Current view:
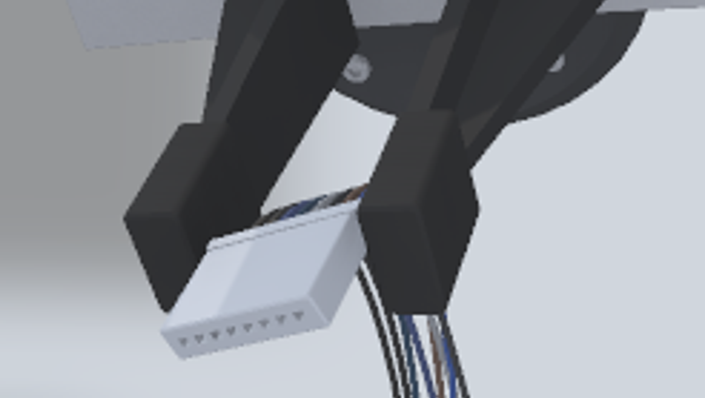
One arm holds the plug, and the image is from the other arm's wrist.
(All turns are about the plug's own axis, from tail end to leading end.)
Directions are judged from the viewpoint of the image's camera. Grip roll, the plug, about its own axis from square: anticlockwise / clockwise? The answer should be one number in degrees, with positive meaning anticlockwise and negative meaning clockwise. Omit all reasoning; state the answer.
+17
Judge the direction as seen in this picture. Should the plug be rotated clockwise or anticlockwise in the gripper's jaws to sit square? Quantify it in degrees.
Clockwise, 17 degrees
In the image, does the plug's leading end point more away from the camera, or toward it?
Toward
